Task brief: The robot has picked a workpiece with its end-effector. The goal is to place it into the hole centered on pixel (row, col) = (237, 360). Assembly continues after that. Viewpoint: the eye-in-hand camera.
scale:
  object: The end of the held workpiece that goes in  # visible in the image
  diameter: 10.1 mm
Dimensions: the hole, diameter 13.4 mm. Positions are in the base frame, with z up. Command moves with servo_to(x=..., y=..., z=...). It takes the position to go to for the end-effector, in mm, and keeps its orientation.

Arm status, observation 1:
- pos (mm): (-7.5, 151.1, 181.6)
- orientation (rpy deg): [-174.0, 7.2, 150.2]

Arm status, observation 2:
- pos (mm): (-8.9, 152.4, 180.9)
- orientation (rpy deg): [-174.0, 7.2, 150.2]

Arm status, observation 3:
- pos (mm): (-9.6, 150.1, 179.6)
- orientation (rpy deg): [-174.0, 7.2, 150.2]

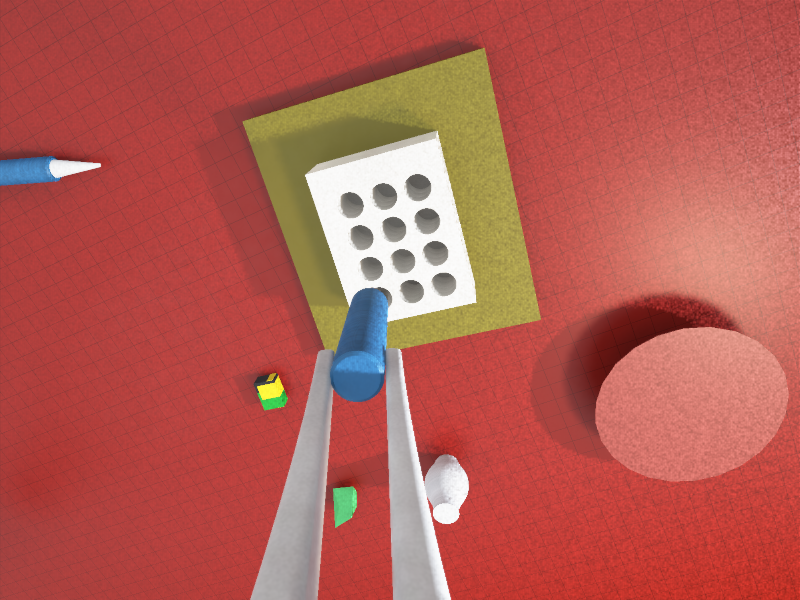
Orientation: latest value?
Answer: [-174.0, 7.2, 150.2]
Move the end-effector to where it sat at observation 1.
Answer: servo_to(x=-7.5, y=151.1, z=181.6)
